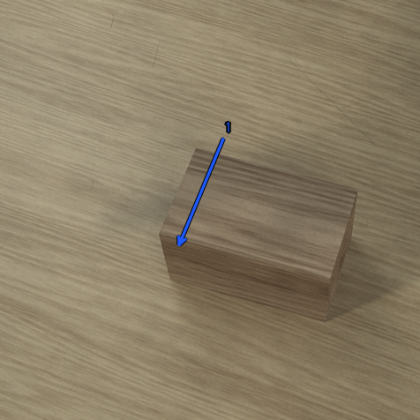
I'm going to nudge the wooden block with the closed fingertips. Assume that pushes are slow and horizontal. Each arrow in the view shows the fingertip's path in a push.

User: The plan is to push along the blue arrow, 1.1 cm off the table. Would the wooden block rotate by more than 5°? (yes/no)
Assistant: yes
